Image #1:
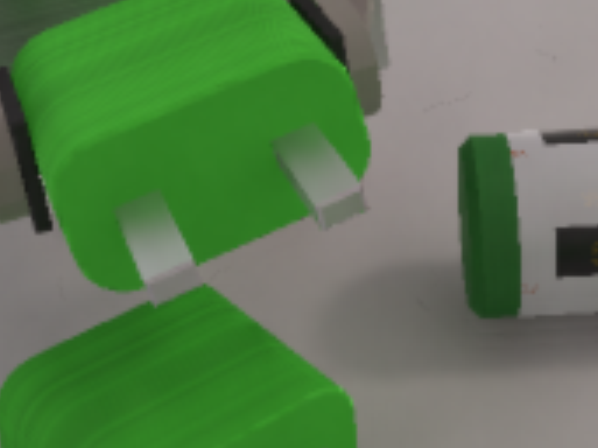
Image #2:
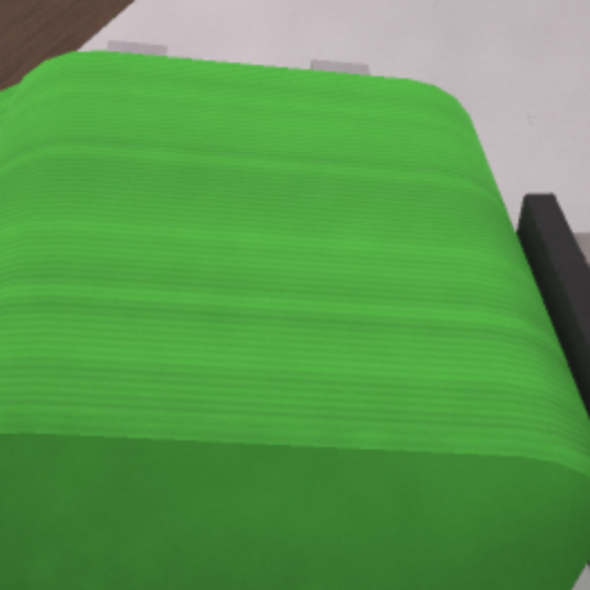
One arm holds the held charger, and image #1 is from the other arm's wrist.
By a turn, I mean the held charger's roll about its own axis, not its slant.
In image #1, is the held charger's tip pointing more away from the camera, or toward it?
toward
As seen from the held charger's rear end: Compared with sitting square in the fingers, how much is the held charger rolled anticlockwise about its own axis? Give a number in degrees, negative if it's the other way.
-8
